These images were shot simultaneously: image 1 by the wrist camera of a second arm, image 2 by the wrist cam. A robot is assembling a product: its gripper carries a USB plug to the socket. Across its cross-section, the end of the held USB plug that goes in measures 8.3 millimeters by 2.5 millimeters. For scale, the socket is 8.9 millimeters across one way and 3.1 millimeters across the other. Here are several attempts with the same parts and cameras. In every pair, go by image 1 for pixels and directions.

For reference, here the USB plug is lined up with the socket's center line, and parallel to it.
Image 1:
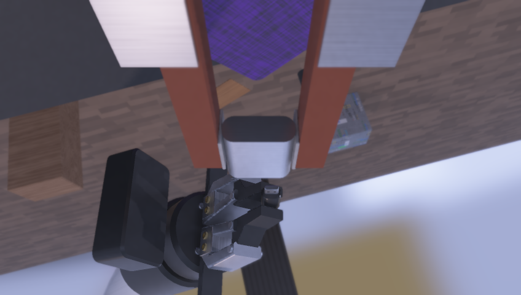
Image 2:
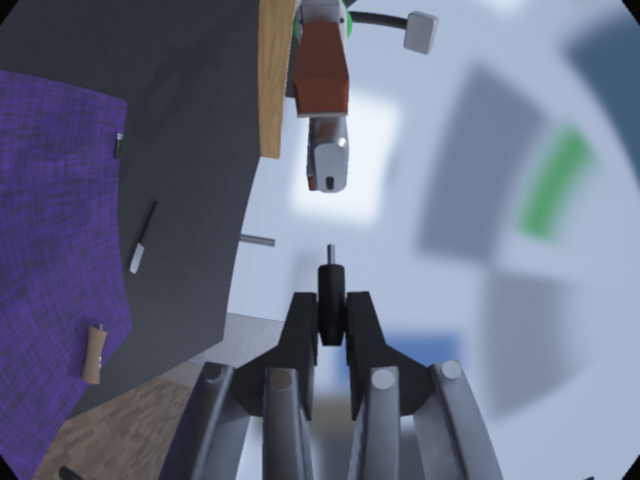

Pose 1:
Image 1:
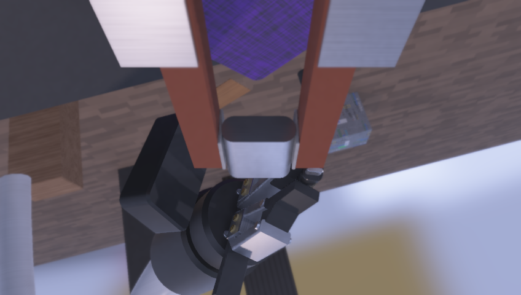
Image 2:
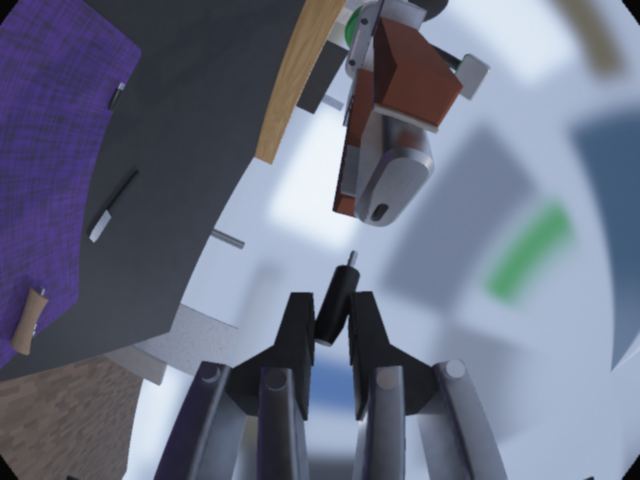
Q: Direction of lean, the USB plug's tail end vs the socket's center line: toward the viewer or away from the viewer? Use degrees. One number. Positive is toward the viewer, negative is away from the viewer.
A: -10

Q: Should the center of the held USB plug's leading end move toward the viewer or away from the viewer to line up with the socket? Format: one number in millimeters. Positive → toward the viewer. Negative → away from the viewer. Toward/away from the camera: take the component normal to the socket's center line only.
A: 5

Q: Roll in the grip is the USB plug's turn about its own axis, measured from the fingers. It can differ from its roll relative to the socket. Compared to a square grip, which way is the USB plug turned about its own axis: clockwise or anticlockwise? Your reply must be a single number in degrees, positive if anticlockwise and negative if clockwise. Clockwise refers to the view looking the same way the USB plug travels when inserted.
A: -9
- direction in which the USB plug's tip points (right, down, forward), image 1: [0.07, -0.31, -0.95]
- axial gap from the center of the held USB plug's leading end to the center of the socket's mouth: 4 mm

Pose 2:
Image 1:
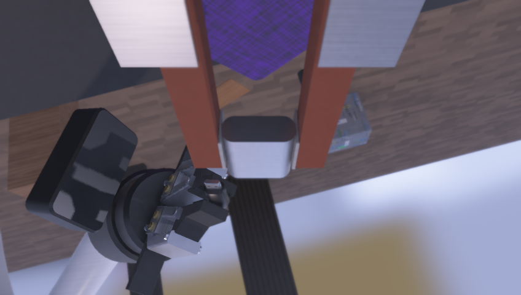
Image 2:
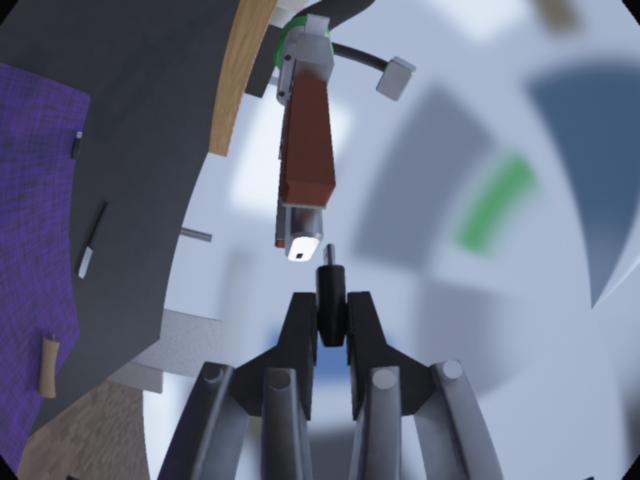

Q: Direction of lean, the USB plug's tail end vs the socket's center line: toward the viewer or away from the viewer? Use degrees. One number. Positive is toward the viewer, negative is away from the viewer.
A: 2

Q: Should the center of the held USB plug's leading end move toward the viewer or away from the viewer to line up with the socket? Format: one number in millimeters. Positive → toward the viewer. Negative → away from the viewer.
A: -1

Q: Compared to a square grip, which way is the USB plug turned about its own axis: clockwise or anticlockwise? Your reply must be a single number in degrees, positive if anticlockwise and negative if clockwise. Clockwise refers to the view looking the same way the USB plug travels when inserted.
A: -13
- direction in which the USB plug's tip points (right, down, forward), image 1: [-0.07, -0.50, -0.86]
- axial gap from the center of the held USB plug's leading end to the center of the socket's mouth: 7 mm

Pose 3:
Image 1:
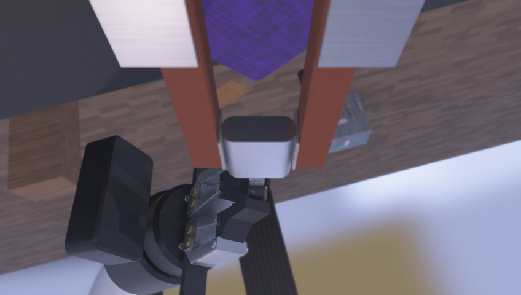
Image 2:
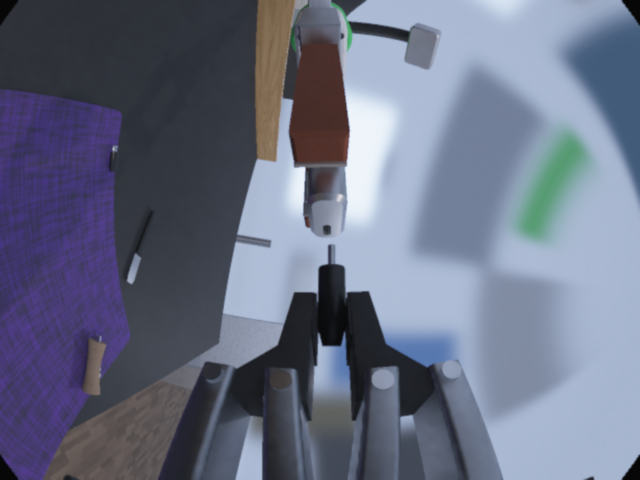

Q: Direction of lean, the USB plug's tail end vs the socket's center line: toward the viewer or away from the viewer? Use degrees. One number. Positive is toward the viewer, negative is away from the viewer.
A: 0

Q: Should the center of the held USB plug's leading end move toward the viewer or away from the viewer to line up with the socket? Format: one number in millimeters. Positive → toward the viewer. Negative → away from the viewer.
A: -2

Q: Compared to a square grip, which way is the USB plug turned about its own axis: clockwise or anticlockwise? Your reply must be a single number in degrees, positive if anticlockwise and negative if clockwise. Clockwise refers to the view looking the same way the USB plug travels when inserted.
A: 0
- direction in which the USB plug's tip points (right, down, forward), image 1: [0.00, -0.48, -0.88]
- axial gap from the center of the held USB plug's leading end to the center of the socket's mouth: 11 mm
